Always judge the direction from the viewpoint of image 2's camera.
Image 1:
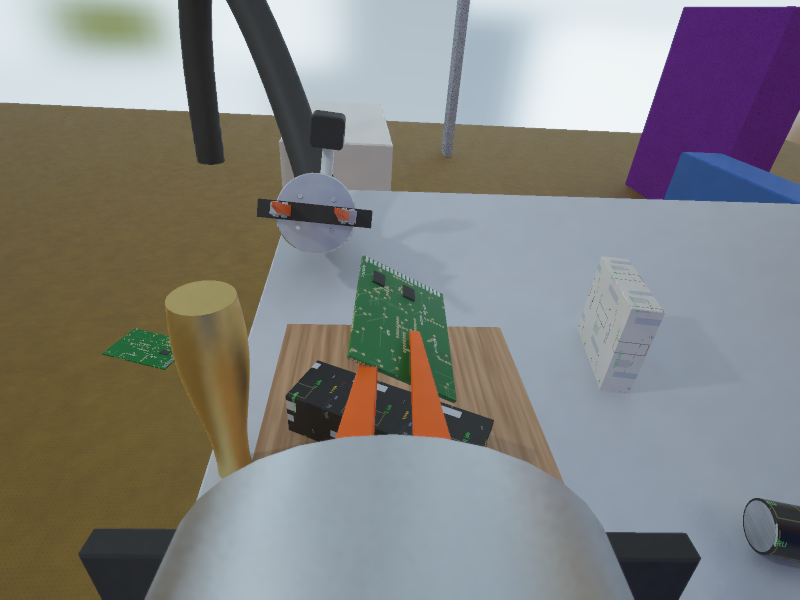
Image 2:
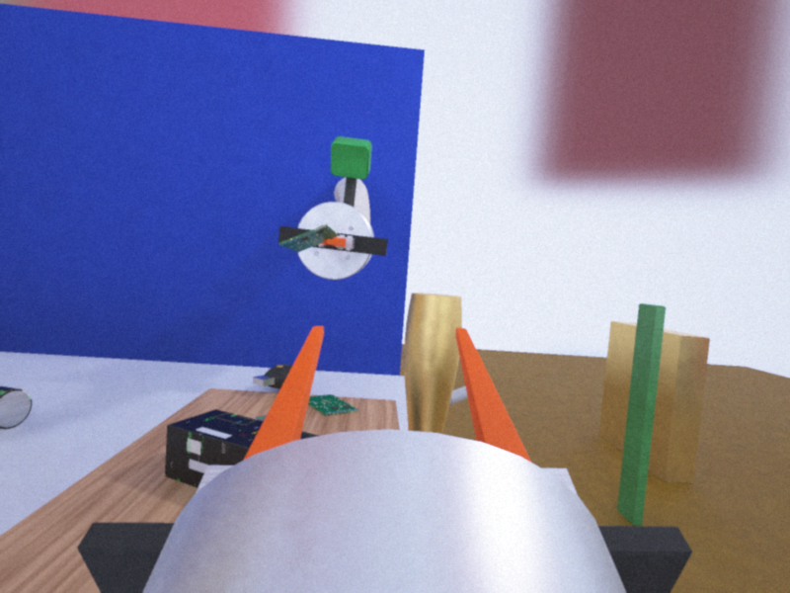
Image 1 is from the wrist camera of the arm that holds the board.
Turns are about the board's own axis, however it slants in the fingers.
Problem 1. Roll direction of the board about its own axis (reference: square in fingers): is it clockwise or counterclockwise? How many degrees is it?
Counterclockwise, 29°

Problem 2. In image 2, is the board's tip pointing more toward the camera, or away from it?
Toward

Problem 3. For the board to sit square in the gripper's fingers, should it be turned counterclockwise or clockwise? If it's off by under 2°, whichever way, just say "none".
Clockwise
